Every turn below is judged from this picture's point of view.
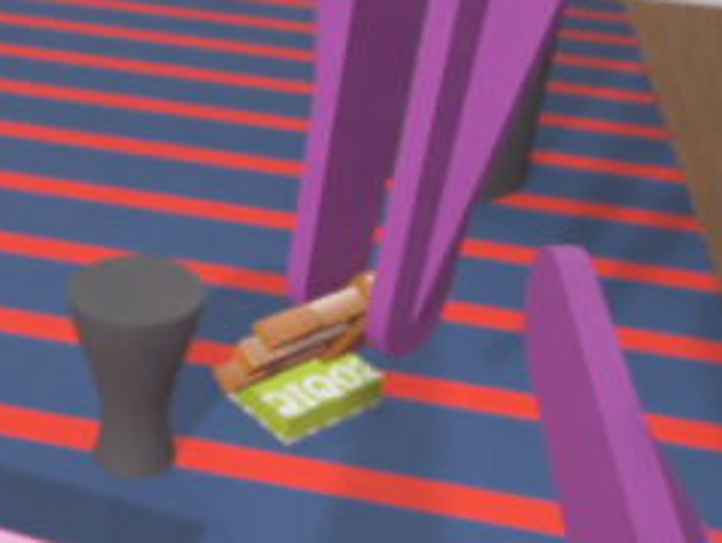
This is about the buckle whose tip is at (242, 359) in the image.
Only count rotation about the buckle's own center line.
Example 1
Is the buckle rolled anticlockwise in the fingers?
No
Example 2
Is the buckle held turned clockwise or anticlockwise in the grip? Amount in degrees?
30° clockwise
